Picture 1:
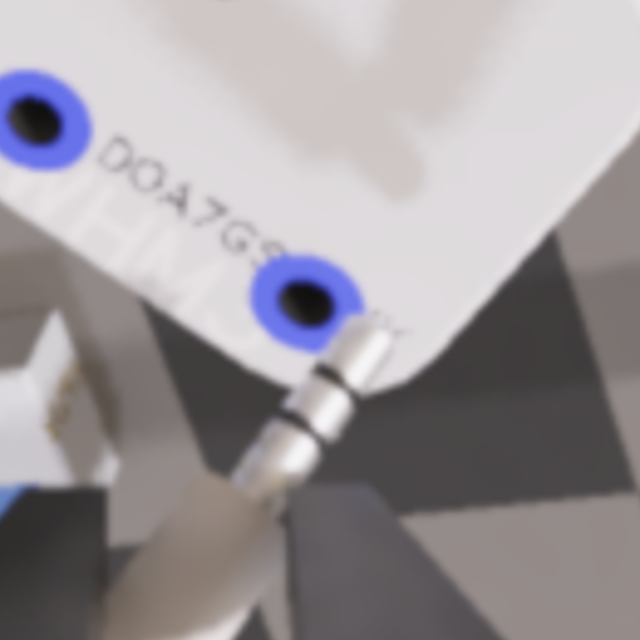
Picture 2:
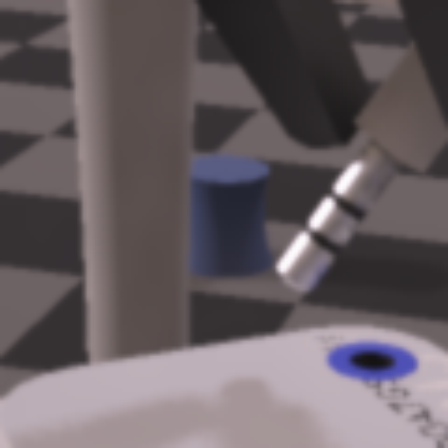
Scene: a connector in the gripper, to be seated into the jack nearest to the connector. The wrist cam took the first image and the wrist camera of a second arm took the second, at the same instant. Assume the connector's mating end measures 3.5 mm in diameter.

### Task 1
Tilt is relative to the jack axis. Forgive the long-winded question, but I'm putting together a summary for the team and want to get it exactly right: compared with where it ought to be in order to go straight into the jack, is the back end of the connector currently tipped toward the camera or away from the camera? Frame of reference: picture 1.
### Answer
Away

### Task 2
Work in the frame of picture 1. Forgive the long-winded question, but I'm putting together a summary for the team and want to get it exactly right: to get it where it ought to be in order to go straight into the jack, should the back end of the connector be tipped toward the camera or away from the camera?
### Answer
Toward

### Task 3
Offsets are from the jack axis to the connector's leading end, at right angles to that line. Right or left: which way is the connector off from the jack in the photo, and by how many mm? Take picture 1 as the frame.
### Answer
Right, 4.6 mm

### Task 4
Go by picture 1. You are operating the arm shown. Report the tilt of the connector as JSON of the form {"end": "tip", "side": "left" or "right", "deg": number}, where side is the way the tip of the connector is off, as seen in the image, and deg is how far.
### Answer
{"end": "tip", "side": "right", "deg": 18.4}

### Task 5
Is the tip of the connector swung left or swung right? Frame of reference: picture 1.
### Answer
It's swung right.

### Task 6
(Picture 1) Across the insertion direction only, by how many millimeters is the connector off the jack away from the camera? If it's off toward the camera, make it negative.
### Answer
-5.7 mm

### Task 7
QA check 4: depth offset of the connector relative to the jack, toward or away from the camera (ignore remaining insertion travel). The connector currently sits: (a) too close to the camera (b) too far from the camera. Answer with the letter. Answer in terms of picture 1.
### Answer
a

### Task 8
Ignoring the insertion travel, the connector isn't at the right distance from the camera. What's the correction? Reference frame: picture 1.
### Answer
Move it farther from the camera.
